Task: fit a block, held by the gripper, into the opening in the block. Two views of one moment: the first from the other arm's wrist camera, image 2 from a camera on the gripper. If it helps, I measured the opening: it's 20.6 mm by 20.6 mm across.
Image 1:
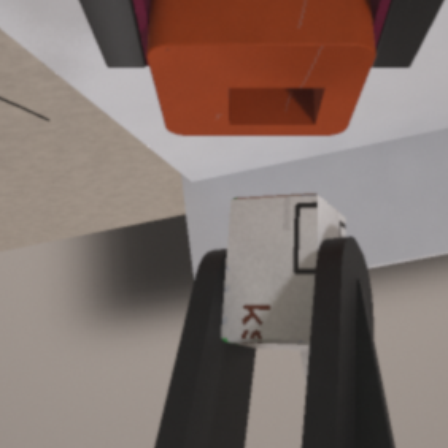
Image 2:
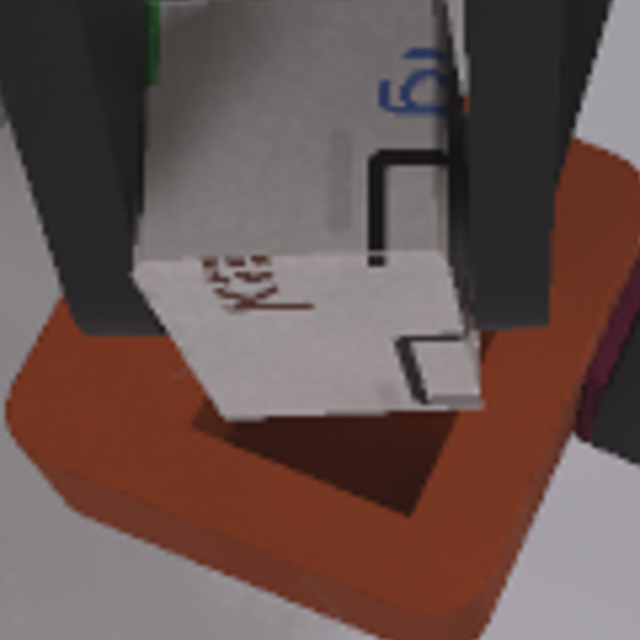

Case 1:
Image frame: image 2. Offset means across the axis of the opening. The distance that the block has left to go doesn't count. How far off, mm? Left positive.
-1.4 mm
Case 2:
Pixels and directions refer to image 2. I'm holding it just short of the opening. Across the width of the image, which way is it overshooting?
To the right.
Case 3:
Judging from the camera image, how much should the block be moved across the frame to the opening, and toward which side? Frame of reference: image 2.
1.4 mm toward the left
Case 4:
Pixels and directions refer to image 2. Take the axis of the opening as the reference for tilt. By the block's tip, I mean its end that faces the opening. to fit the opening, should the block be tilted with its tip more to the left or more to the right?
left
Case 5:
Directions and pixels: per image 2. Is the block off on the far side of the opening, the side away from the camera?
No
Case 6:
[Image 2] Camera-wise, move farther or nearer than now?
Farther
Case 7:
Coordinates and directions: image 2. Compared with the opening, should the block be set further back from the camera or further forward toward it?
Further back
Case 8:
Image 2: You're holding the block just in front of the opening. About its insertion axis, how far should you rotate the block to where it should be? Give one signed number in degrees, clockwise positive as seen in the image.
+25°
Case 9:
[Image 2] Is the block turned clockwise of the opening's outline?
No.
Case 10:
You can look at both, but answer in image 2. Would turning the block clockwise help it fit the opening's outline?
Yes.
